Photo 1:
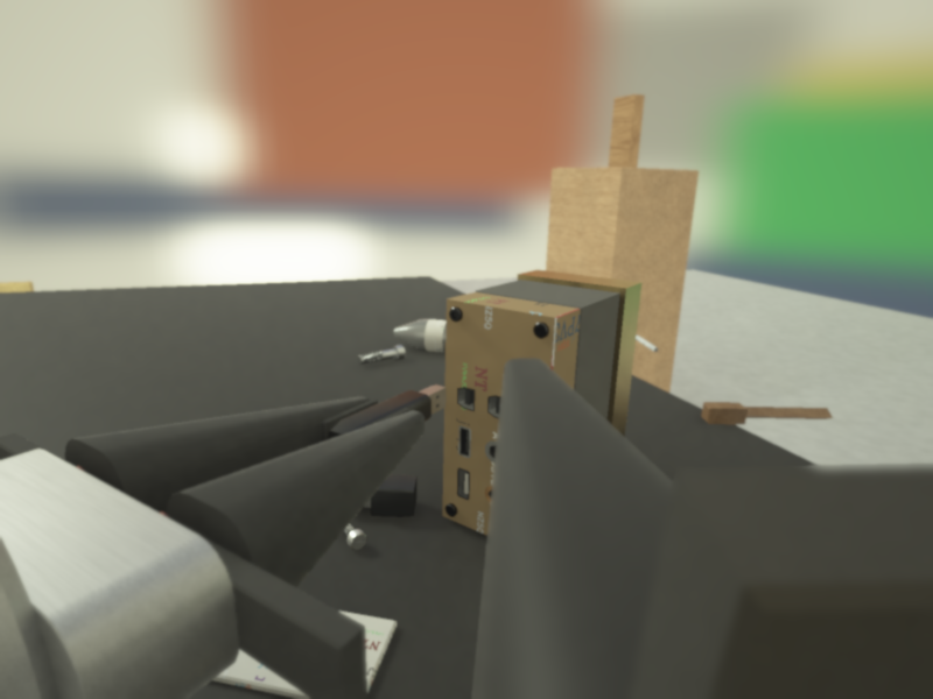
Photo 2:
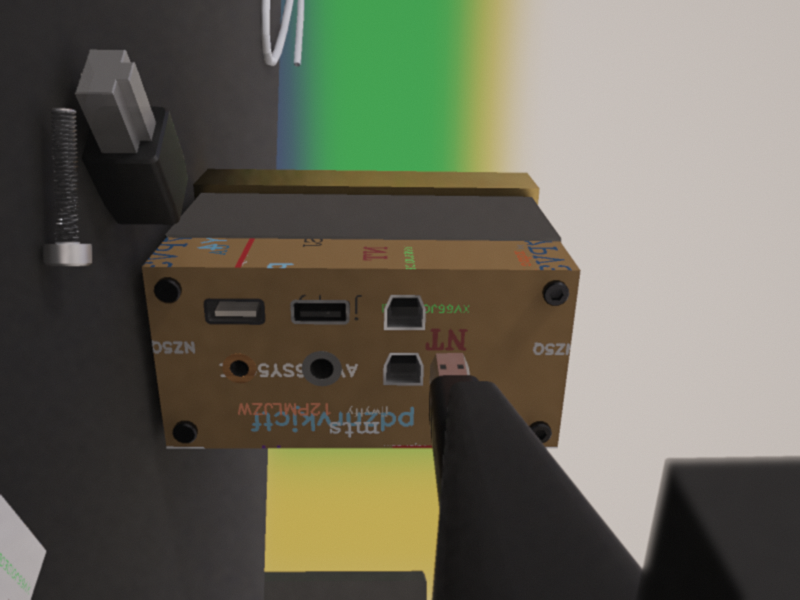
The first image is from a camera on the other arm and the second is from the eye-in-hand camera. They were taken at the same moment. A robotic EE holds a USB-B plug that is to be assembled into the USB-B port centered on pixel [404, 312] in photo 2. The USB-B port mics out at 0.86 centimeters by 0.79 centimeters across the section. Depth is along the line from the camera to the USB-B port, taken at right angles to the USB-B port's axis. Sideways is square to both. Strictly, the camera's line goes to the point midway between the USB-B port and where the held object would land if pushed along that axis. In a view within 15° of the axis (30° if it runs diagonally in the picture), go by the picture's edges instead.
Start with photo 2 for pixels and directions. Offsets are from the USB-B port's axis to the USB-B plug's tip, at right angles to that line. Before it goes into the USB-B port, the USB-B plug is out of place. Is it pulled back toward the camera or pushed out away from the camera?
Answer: Pushed out
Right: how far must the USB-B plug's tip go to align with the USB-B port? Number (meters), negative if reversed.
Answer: -0.0082
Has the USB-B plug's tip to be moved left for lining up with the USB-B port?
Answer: Yes
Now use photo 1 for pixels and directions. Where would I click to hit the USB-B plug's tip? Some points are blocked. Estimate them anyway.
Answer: x=438, y=395
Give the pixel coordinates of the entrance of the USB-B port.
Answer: x=466, y=398
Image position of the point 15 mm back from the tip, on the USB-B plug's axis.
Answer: x=414, y=406
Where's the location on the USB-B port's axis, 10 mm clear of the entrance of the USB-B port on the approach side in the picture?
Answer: x=451, y=405
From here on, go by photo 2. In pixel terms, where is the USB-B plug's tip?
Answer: x=448, y=367
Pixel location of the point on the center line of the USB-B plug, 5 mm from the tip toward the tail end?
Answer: x=450, y=380
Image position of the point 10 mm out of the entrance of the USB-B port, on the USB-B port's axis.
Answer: x=406, y=331
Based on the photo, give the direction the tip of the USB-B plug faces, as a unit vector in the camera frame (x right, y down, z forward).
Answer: [-0.03, -0.44, 0.90]
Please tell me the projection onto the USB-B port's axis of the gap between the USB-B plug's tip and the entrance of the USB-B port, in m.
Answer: 0.0223 m
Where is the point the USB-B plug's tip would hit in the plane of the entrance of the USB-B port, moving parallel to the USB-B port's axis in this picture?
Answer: x=440, y=322
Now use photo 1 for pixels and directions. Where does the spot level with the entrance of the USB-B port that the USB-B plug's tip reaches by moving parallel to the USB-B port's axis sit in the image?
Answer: x=471, y=380
